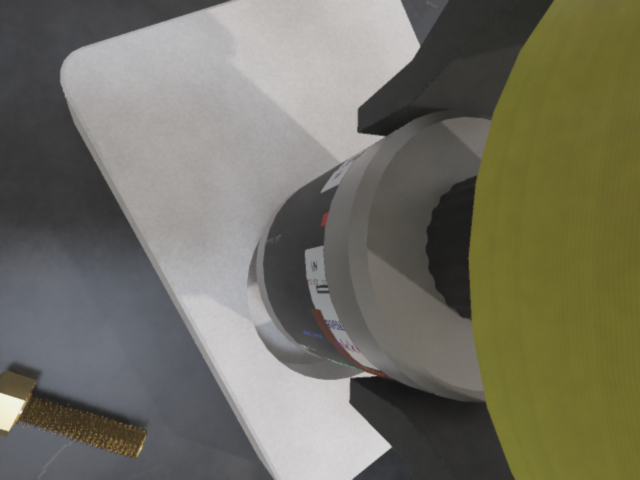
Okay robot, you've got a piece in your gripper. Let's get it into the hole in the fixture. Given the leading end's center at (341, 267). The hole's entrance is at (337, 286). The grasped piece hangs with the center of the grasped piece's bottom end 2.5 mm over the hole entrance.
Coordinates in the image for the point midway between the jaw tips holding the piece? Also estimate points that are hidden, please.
(397, 255)
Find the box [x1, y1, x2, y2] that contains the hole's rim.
[247, 194, 415, 379]
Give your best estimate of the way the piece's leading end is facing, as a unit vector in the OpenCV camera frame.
[-0.38, 0.10, 0.92]
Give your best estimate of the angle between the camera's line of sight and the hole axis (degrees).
25.0 degrees
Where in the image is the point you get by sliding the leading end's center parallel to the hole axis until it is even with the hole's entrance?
(337, 267)
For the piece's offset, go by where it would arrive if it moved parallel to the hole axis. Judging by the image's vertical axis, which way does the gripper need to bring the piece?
Down
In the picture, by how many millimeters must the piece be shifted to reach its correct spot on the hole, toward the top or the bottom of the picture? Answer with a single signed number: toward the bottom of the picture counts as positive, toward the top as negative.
+5.0 mm
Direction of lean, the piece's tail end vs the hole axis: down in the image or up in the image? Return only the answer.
Up
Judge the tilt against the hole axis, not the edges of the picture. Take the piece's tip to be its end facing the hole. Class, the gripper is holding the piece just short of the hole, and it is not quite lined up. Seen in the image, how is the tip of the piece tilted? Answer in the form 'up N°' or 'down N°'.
down 3.5°
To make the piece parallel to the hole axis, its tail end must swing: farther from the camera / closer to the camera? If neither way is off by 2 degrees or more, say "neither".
neither
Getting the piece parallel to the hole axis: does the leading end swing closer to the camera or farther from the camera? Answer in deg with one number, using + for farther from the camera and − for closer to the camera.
-0.6
